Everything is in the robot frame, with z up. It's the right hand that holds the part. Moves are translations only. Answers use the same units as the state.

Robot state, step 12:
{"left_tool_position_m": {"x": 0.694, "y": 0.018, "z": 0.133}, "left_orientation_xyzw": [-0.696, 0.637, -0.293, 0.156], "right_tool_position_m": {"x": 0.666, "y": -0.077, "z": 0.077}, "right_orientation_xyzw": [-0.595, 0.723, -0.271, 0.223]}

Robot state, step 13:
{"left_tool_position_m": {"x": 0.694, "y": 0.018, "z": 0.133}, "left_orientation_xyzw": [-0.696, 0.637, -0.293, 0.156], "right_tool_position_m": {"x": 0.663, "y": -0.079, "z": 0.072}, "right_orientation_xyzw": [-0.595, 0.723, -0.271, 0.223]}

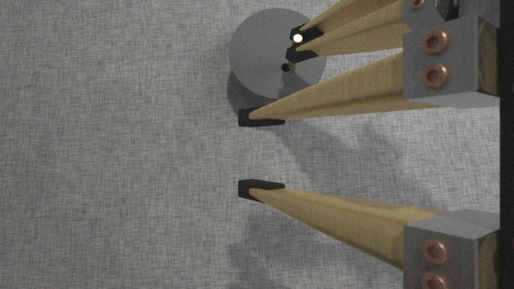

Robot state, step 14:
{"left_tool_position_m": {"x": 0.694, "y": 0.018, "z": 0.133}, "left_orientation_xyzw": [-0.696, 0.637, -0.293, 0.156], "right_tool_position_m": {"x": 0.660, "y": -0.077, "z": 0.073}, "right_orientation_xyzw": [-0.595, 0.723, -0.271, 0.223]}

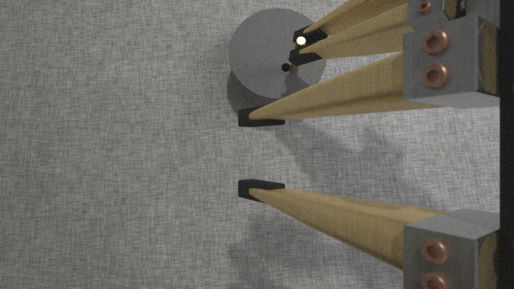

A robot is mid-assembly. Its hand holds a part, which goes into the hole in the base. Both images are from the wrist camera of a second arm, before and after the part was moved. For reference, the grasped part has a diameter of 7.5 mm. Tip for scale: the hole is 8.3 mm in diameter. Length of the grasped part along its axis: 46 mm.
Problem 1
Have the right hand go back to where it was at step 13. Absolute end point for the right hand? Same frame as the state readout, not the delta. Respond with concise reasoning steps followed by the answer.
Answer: Now at {"x": 0.660, "y": -0.077, "z": 0.073}
Move by {"x": 0.003, "y": -0.002, "z": -0.001}
x: 0.660 + 0.003 = 0.663
y: -0.077 - 0.002 = -0.079
z: 0.073 - 0.001 = 0.072
Final answer: {"x": 0.663, "y": -0.079, "z": 0.072}
